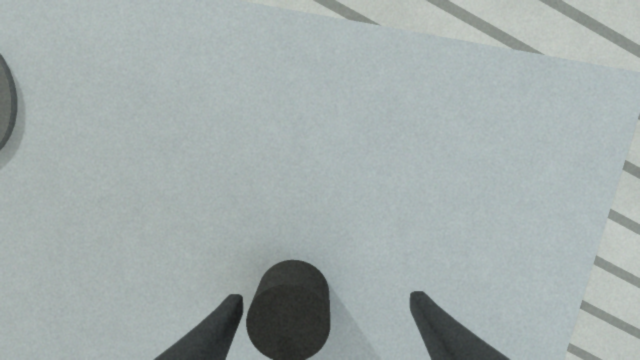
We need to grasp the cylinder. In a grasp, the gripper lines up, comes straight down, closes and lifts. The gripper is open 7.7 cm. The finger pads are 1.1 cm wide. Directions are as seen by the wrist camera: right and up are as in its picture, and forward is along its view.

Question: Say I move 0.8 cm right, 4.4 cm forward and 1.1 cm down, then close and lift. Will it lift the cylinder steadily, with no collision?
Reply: No

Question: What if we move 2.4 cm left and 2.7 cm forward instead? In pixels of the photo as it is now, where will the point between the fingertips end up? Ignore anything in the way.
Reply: [280, 284]

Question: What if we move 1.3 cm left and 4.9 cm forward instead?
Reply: [304, 273]

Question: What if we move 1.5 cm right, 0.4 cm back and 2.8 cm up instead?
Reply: [358, 243]

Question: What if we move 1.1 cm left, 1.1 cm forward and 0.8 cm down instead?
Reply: [303, 311]
